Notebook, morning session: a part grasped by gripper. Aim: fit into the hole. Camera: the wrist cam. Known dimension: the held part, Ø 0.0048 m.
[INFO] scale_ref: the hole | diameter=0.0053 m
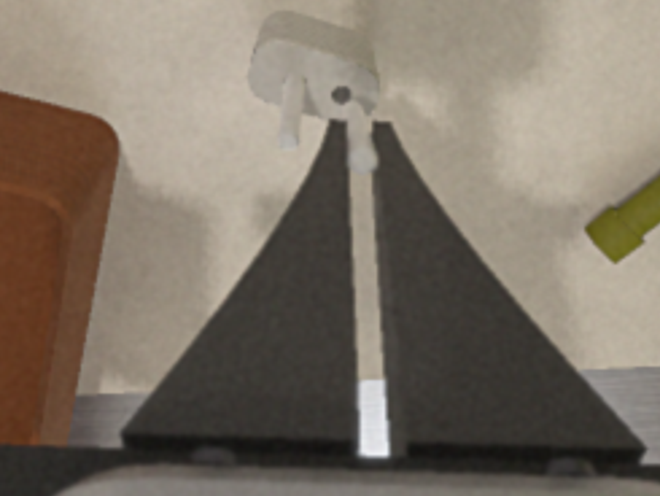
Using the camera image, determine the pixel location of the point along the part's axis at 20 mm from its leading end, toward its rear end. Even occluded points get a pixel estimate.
(356, 128)
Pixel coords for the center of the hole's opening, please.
(341, 95)
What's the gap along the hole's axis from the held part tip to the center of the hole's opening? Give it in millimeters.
15.6 mm
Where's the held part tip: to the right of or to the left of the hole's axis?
Right
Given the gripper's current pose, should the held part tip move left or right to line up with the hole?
Left
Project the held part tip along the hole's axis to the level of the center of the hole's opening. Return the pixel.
(350, 85)
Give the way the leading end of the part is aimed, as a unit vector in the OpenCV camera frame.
[0.00, -0.21, 0.98]
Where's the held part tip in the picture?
(352, 110)
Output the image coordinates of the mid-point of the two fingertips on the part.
(358, 132)
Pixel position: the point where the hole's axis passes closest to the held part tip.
(342, 121)
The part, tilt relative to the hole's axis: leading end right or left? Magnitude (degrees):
Left, 1°
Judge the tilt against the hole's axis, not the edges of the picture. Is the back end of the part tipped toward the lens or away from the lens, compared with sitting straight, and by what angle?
Toward the lens, 13°
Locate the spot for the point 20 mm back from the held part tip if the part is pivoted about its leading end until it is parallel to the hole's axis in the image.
(355, 149)
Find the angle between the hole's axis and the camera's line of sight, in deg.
23°
